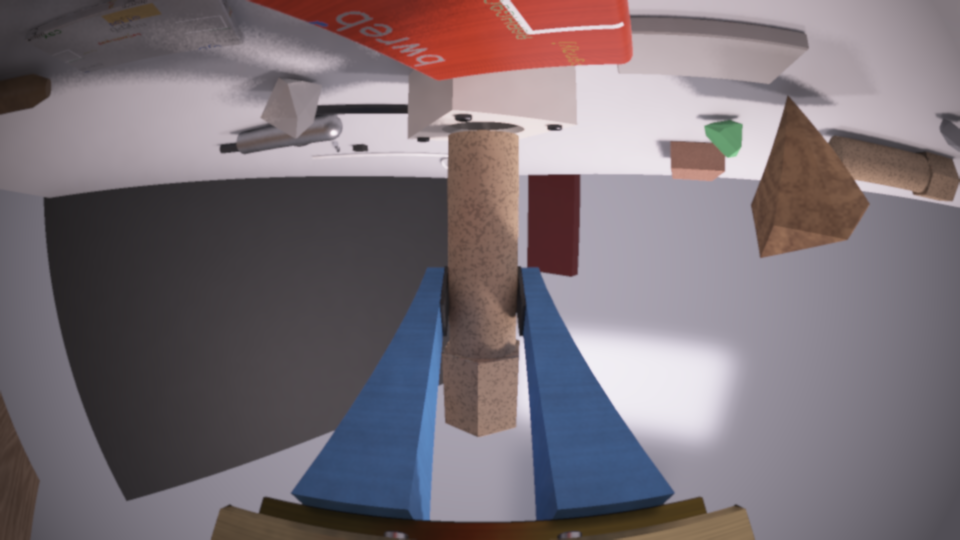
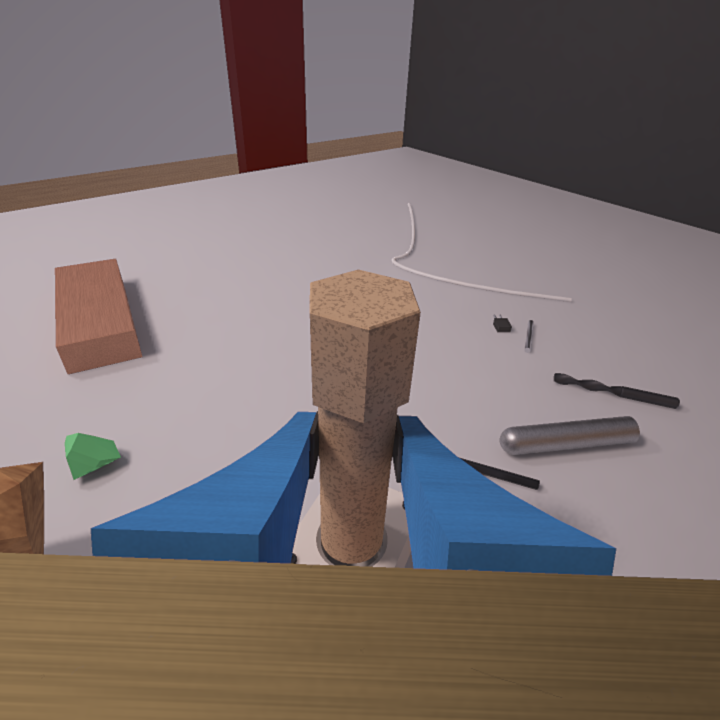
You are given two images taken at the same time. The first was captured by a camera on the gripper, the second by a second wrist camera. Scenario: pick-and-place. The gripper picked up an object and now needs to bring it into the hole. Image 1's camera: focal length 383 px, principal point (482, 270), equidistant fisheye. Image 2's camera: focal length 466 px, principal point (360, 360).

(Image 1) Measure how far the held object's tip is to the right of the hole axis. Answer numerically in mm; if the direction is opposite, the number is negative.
0
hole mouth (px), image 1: (483, 129)
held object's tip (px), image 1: (483, 136)
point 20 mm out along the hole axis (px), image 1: (483, 182)
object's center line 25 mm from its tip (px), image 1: (483, 203)
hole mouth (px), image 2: (351, 537)
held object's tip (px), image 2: (352, 534)
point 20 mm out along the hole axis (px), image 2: (353, 508)
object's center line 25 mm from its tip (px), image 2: (353, 496)
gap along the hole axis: 3 mm
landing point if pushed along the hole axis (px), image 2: (351, 538)
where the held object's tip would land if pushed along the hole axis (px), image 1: (483, 129)
